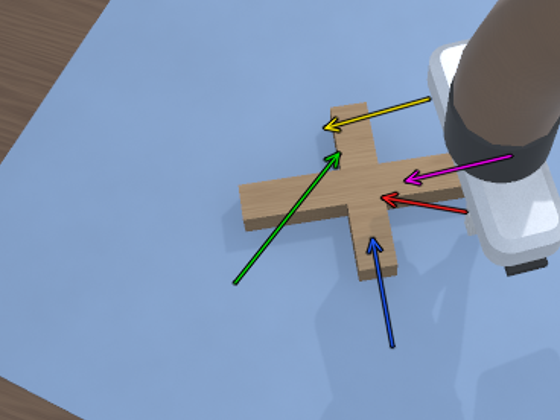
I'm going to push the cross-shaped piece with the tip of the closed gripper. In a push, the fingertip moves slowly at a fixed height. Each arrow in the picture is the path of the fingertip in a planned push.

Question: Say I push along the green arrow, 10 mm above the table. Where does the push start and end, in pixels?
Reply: From (235, 282) to (338, 153)

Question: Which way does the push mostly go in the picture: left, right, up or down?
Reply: up

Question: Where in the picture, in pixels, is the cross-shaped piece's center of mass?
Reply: (362, 190)

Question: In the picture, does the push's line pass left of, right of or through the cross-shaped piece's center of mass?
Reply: Left of it

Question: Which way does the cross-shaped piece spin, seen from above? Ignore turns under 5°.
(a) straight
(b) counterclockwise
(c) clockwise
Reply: c
